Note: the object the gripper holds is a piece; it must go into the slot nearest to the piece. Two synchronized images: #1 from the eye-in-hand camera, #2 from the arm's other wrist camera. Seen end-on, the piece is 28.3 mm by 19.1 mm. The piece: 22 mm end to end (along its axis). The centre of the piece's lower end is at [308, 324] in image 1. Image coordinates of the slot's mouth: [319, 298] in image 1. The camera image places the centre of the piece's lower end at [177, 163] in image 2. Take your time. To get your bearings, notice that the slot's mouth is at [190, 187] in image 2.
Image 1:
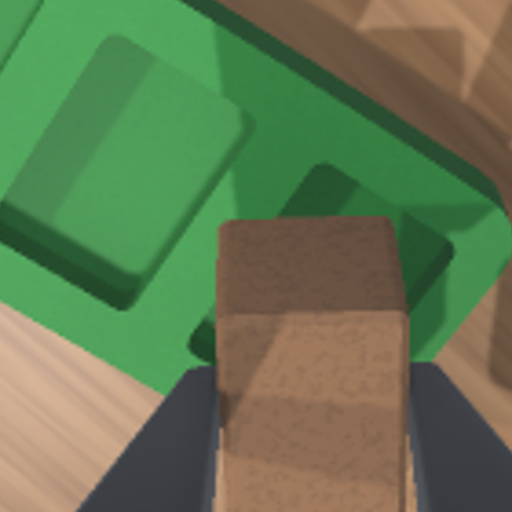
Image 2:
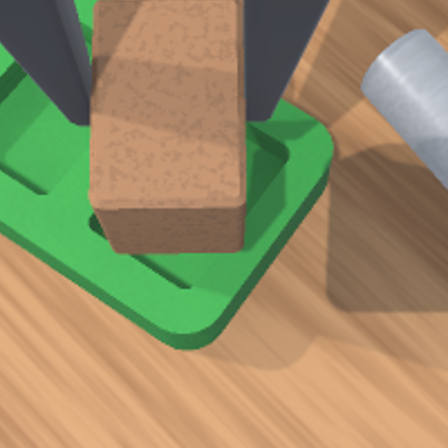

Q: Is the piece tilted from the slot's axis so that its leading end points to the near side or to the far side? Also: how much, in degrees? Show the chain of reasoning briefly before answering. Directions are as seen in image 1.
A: If it were straight, the piece would be seen about 26° from end-on
It's seen about 32° from end-on
Its rear end leans 32 - 26 = 6° to the far side, so its leading end points to the near side
Answer: near side, 6°

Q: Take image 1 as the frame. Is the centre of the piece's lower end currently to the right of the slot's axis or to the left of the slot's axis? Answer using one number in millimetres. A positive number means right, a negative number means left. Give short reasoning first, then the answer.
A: Leading end at [308, 324], slot at [319, 298]
Gap along the axis ≈ 7.4 mm
Pushed straight in, it lands at [307, 296]
Its miss has a component of 12.5 px left
Scale that way ≈ 8.58 px/mm
Offset = 12.5 / 8.58 = 1.5 mm
Answer: -1.5

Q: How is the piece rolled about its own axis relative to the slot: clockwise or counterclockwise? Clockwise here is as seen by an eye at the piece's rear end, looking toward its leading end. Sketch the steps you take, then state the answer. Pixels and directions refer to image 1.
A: Across its leading end, its midline runs from [231, 327] to [384, 322]
Matched to the slot, that would run from [243, 288] to [370, 360]
So it's rolled about 36° counterclockwise
Answer: counterclockwise
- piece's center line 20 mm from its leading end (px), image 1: [314, 427]
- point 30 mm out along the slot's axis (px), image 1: [325, 426]
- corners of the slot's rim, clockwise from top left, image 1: [319, 157], [461, 248], [318, 429], [181, 348]
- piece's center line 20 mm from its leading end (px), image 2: [168, 102]
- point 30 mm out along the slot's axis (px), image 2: [175, 78]
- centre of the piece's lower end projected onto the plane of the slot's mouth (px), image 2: [181, 185]
